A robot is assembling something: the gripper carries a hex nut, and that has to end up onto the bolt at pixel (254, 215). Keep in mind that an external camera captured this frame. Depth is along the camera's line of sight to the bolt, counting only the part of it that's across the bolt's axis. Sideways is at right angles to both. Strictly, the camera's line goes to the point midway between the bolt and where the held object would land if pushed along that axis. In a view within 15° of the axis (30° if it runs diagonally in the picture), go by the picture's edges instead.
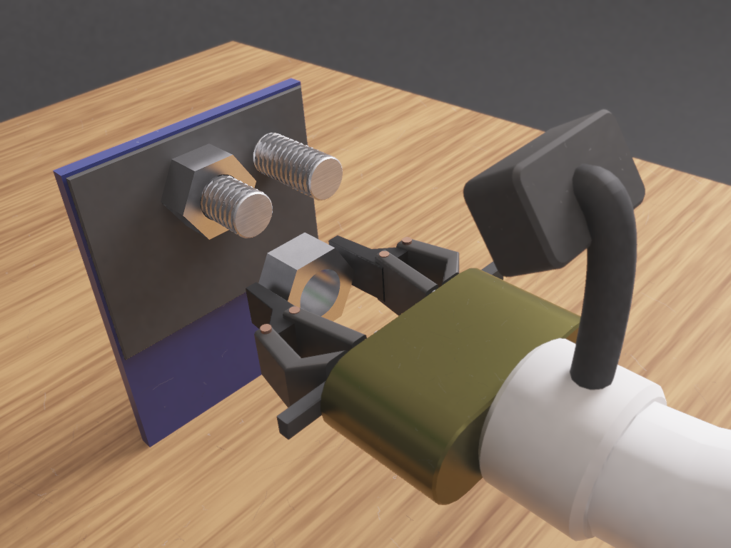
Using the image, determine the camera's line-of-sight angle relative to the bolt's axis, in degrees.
43°
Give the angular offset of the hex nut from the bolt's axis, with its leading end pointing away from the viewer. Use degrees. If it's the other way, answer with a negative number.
-1
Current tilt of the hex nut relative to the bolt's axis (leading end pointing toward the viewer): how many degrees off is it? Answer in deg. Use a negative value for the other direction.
1
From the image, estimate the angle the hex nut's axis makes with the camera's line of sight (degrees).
49°
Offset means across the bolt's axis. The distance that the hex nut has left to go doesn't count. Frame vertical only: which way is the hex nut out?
Toward the bottom
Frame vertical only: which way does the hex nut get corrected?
Toward the top
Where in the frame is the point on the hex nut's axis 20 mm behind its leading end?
x=319, y=293
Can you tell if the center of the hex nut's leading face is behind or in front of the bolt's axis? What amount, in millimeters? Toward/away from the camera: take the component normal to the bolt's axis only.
Behind, 12.7 mm
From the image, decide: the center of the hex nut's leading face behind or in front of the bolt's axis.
Behind
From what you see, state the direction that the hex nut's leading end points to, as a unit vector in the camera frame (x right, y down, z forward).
[-0.71, -0.37, 0.59]
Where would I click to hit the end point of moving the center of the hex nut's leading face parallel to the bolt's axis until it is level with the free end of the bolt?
x=253, y=255
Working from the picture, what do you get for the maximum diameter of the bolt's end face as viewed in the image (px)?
46 px
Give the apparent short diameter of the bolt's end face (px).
34 px
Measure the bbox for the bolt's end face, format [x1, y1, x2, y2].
[235, 193, 272, 237]
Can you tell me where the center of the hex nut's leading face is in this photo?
x=290, y=277
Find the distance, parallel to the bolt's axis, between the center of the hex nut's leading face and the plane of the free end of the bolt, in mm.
28.3 mm
